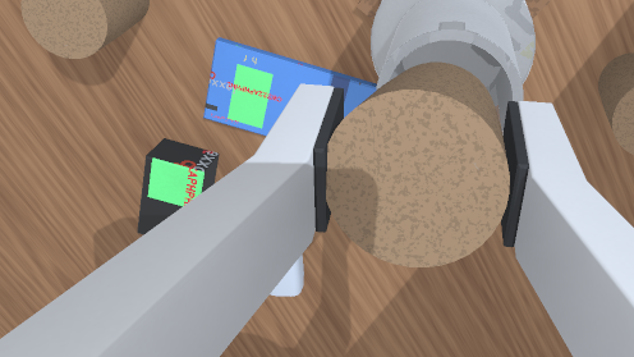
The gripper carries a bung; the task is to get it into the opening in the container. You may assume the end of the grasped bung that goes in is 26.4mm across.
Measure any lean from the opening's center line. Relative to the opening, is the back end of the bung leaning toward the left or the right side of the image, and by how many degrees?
Toward the left side, 3.9 degrees
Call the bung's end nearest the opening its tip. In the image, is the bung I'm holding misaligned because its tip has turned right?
Yes
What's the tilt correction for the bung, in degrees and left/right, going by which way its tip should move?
3.9° left
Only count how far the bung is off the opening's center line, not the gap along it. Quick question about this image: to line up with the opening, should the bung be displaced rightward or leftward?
It should be displaced rightward.
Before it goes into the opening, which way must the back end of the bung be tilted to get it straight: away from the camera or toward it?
The back end must be tilted 8.0° away from the camera.
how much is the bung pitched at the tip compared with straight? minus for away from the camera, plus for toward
-8.0°
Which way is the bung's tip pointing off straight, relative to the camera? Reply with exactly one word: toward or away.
away
